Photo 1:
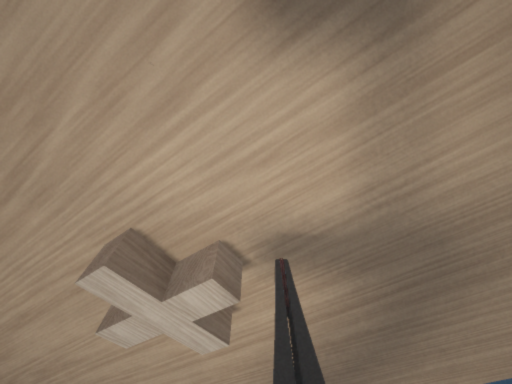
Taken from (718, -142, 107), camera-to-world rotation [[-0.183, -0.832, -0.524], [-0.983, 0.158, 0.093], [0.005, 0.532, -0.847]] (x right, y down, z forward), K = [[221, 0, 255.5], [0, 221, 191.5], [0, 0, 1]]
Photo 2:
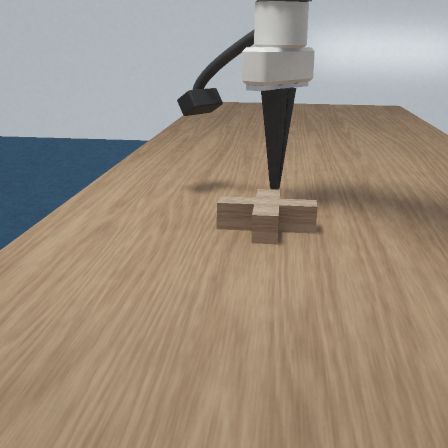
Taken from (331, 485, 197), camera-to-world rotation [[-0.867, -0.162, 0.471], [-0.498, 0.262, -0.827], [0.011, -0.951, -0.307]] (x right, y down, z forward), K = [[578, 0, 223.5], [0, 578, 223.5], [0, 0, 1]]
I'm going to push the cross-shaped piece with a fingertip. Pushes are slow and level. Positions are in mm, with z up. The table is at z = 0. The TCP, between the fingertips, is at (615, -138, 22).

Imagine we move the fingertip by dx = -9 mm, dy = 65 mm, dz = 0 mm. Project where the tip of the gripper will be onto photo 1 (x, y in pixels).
(178, 286)

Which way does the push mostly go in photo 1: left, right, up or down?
left

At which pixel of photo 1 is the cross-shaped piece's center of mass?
(170, 297)

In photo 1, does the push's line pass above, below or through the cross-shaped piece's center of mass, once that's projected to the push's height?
Above it

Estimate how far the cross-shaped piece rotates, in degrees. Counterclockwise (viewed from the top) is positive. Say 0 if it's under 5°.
12

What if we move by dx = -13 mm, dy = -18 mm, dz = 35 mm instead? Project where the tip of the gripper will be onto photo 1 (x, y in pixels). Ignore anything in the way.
(330, 338)

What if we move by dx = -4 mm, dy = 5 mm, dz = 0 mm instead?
(273, 268)

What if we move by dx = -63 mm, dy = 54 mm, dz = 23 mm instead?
(213, 365)

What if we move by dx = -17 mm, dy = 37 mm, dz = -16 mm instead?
(228, 267)
